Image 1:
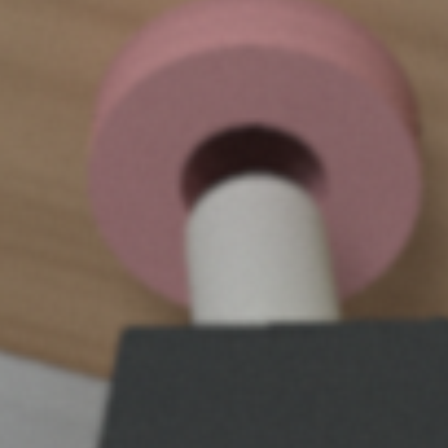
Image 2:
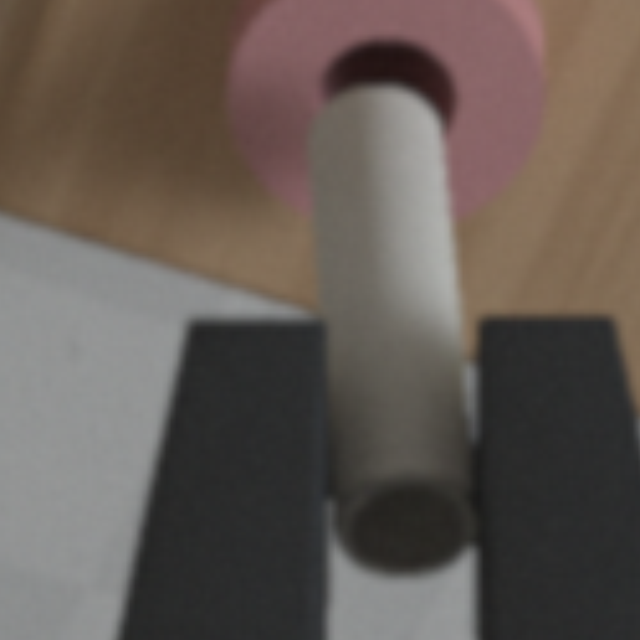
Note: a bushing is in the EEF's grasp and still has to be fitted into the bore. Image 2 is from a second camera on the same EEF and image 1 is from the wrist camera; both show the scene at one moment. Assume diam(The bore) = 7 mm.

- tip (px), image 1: (255, 238)
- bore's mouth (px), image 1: (254, 185)
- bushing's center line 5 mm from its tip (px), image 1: (263, 296)
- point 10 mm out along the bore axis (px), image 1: (247, 313)
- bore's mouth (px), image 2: (386, 100)
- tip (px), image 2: (374, 140)
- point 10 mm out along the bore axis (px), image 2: (385, 214)
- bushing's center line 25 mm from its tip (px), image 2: (404, 496)
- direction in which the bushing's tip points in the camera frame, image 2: [-0.04, -0.72, 0.69]
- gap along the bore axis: 3.4 mm
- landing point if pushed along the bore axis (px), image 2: (374, 102)
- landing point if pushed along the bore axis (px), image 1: (257, 195)

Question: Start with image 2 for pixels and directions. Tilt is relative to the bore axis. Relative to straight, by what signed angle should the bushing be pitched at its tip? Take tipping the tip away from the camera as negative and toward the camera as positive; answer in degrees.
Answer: -5.8°

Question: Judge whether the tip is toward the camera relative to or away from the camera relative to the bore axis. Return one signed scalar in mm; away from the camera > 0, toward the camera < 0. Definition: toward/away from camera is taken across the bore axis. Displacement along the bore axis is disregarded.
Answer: 0.1

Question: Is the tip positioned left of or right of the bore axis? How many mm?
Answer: left, 0.6 mm

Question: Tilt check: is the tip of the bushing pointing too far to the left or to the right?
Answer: left

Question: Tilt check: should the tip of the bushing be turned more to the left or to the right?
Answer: right

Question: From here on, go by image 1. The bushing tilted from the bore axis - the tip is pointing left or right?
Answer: left

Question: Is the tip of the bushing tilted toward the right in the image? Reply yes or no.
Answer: no
